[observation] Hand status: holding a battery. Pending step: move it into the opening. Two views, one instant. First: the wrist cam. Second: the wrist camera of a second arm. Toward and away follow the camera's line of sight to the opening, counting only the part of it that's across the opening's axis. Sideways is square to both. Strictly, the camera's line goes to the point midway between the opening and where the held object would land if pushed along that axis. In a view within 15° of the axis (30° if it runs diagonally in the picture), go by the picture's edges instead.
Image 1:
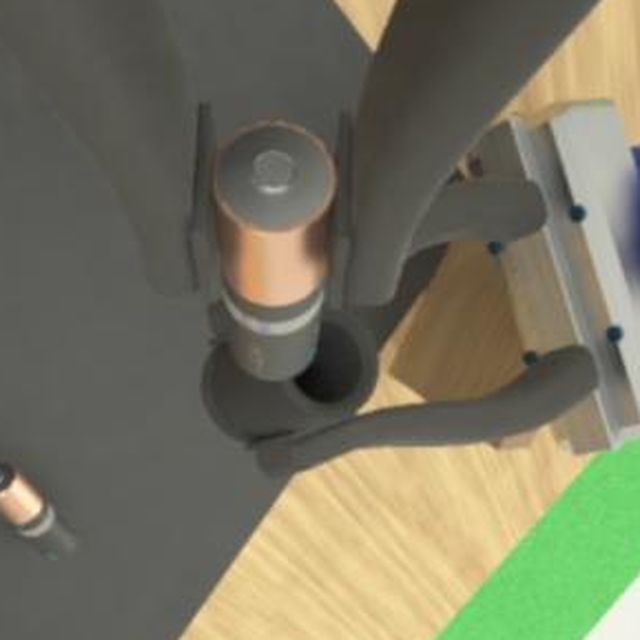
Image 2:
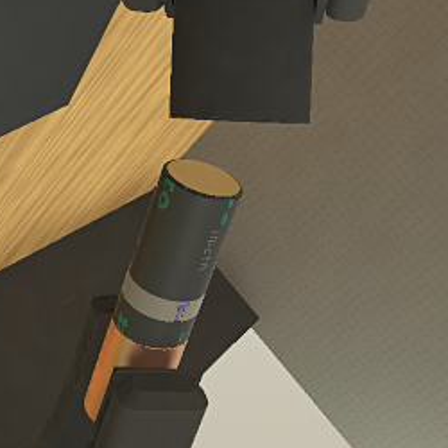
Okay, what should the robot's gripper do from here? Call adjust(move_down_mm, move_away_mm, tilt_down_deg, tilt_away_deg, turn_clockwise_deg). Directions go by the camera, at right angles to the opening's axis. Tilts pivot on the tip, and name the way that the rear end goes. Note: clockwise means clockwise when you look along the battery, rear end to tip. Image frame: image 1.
adjust(6.9, 13.7, 18, 18, 0)
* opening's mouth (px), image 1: [329, 360]
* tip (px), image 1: [273, 340]
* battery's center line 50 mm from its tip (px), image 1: [273, 176]
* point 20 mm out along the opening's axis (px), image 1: [386, 339]
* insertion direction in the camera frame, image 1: [-0.46, 0.08, 0.89]
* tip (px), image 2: [204, 177]
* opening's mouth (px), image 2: [239, 120]
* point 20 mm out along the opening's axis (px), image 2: [234, 252]
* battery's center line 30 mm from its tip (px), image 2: [152, 321]
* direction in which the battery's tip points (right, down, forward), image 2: [0.34, -0.89, -0.29]
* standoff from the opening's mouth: 9.6 mm
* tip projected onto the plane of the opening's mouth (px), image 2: [206, 120]
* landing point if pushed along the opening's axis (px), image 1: [250, 350]

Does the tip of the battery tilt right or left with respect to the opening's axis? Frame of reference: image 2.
right

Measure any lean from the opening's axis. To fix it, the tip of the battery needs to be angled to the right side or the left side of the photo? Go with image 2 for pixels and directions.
It needs to be angled to the left side.
